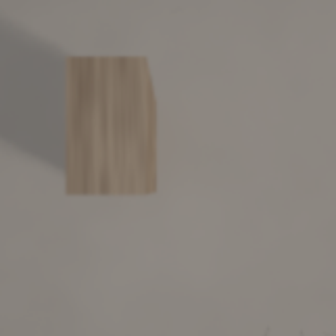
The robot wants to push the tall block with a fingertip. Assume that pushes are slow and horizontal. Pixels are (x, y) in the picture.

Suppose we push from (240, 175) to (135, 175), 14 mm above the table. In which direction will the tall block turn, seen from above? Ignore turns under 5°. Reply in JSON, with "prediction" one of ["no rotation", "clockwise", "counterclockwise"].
{"prediction": "clockwise"}
